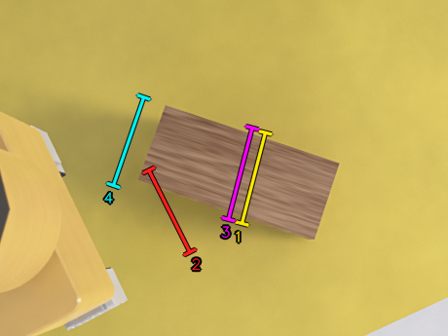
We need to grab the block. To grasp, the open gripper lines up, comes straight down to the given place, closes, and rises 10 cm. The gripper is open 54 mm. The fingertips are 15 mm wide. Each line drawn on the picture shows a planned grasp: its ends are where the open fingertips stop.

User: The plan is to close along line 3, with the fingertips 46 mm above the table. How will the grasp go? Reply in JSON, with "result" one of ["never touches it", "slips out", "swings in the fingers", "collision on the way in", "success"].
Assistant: {"result": "success"}
